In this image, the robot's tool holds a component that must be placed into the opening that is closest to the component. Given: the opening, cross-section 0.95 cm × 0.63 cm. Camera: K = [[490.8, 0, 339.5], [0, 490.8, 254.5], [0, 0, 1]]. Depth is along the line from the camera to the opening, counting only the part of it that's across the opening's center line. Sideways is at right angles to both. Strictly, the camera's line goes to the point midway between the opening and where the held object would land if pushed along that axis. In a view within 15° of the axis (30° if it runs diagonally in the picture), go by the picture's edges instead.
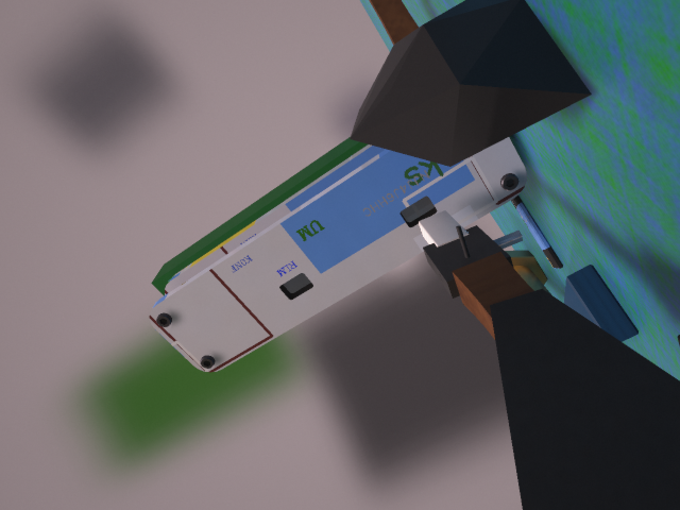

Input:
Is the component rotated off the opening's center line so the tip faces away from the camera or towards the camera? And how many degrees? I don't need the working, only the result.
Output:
away, 1°
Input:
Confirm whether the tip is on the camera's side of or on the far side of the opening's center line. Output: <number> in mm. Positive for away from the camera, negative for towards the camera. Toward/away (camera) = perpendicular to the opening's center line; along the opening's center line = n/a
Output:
2.3
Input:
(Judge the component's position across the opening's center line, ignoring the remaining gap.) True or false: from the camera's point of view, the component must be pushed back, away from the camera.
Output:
False
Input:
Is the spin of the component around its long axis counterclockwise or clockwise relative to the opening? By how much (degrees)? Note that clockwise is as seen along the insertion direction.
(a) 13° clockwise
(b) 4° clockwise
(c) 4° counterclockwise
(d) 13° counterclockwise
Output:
a
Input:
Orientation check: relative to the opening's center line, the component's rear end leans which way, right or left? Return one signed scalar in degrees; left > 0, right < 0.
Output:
-7
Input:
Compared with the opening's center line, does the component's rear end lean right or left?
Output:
right
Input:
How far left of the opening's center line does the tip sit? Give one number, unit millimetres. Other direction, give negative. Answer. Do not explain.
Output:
-2.9
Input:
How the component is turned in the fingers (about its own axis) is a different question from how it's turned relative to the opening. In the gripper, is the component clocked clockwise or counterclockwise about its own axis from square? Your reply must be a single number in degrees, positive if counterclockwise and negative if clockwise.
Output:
0
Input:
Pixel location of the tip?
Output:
(434, 223)
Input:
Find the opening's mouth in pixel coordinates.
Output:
(418, 212)
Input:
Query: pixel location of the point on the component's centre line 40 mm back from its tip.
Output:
(489, 287)
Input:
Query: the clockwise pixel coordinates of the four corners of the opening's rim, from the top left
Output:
(398, 212), (427, 194), (438, 211), (410, 228)
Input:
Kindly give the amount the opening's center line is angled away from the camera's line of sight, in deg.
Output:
24°
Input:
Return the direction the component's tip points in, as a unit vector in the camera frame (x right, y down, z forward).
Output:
[-0.11, -0.39, 0.91]
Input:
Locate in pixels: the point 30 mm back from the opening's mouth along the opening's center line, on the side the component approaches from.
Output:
(437, 260)
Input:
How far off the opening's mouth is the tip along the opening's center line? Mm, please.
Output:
6.0 mm
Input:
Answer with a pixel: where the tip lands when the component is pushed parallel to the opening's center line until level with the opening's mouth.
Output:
(430, 215)
